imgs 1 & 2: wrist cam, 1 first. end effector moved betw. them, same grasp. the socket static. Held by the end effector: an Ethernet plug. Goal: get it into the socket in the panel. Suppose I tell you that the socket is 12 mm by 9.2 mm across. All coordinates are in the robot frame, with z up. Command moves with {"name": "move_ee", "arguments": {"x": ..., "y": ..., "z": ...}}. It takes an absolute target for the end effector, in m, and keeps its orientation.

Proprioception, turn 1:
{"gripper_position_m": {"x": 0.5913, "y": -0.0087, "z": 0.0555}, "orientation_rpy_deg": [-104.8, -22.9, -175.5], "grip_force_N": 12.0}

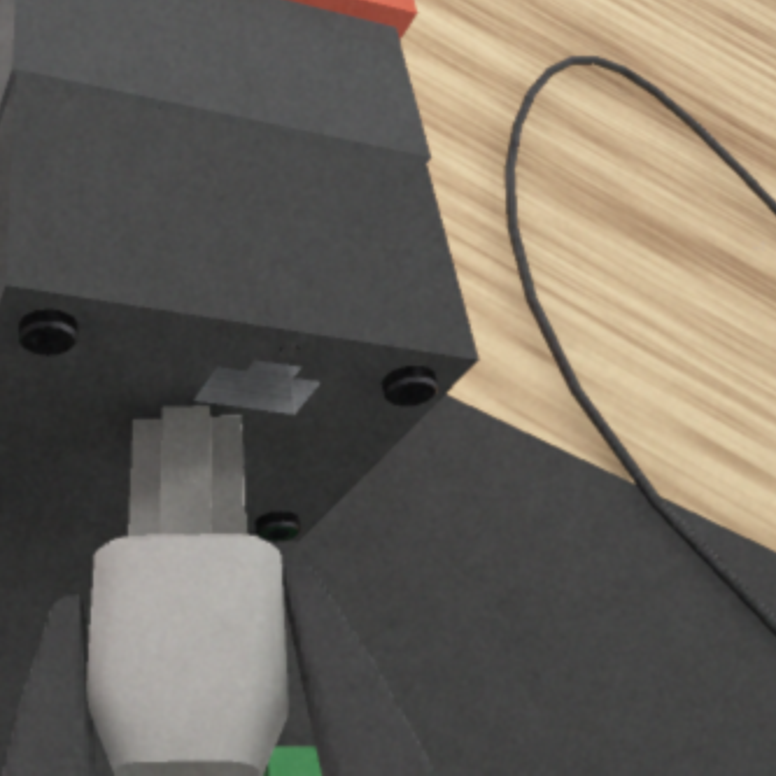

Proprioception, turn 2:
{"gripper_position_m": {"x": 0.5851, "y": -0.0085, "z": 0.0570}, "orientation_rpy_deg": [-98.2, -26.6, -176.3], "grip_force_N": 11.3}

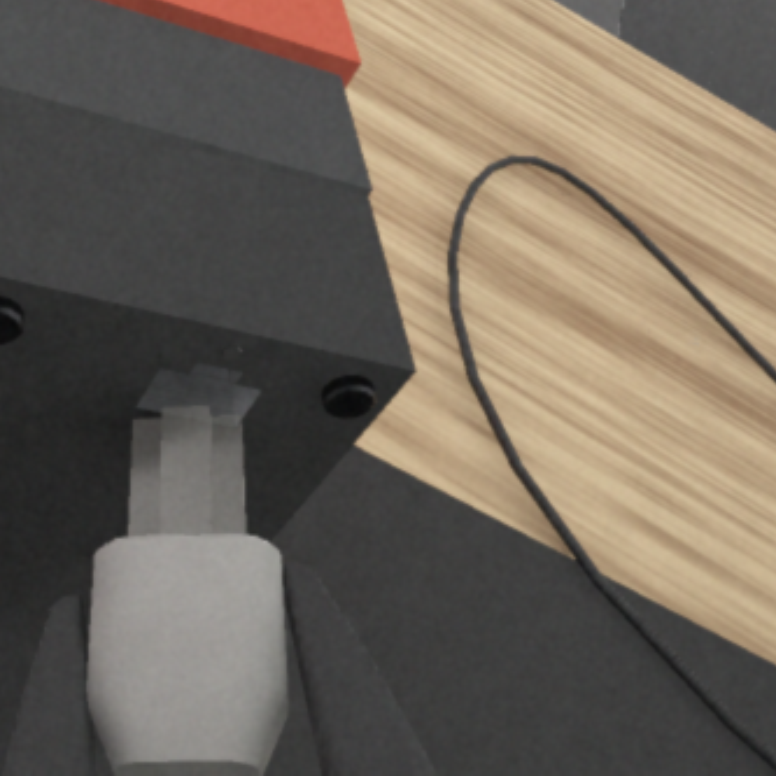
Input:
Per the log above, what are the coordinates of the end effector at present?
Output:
{"x": 0.5851, "y": -0.0085, "z": 0.0570}
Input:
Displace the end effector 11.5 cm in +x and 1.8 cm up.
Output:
{"name": "move_ee", "arguments": {"x": 0.7001, "y": -0.0085, "z": 0.0750}}
